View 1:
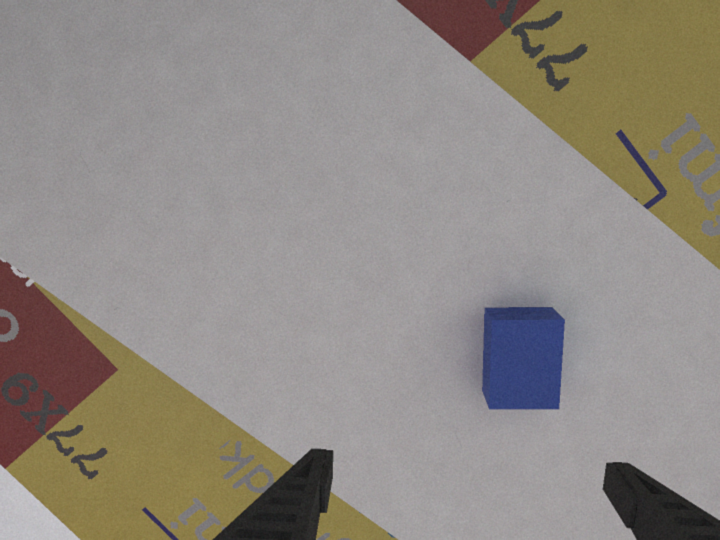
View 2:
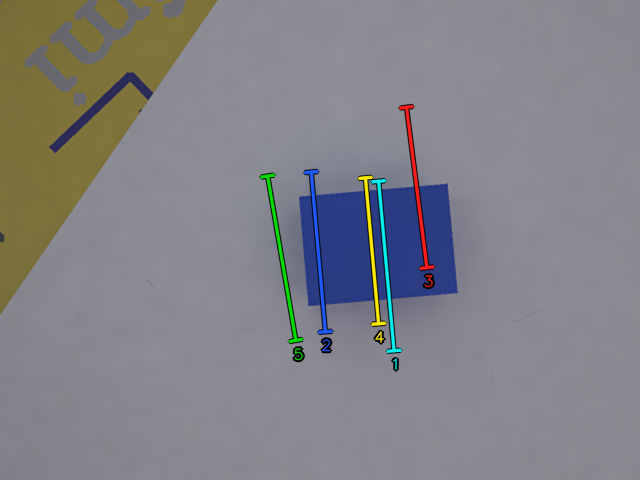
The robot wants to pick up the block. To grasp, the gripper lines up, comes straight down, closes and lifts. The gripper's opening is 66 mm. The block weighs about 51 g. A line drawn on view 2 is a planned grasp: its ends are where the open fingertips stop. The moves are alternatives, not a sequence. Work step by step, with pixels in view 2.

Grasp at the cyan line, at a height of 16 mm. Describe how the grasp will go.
Open fingertips: (378, 181) and (394, 350)
Way in: clear.
The fingers overlap it by 9 mm from their tips.
Width at the pads: 40 mm
Once gripped, the pads press on it head-on.
Weight: about 51 g
Center of mass: (374, 245), 3 mm horizontally from the middle of where it's gripped
The pads can hold that.
Answer: It's held firmly, and lifts cleanly.

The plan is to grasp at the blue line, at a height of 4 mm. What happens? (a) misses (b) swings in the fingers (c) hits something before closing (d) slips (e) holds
Open fingertips: (311, 172) and (325, 331)
Way in: clear.
The fingers overlap it by 21 mm from their tips.
Width at the pads: 40 mm
Once gripped, the pads press on it head-on.
Weight: about 51 g
Center of mass: (374, 245), 23 mm horizontally from the middle of where it's gripped
The pads can hold that.
Answer: e
